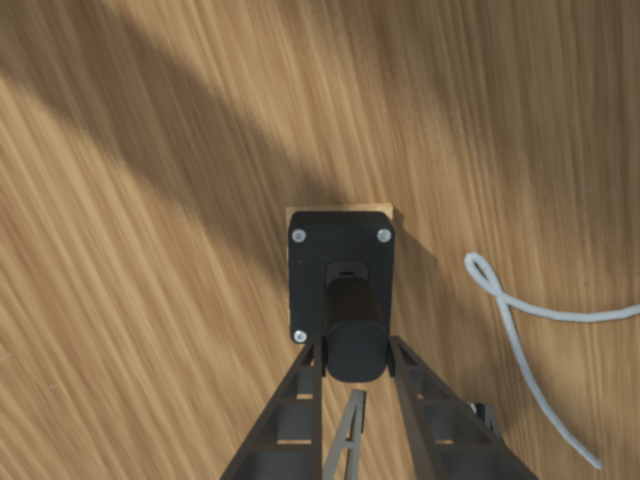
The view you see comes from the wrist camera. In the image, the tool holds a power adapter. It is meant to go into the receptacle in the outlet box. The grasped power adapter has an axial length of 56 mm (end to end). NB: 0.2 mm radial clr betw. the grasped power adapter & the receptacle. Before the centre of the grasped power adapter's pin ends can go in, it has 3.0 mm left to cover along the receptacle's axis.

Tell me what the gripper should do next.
It's lined up and straight, so slide it straight in.

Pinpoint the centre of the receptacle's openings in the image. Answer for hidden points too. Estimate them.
(346, 286)

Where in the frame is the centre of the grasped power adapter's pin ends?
(347, 288)

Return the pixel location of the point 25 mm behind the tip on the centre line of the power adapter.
(350, 312)

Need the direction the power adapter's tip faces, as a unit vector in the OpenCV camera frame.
[0.00, -0.31, 0.95]

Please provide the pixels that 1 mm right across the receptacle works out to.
2.0

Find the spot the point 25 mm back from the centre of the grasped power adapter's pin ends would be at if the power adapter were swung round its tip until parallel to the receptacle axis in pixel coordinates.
(350, 312)

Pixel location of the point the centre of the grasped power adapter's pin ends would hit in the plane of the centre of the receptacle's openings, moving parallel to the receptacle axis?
(346, 286)
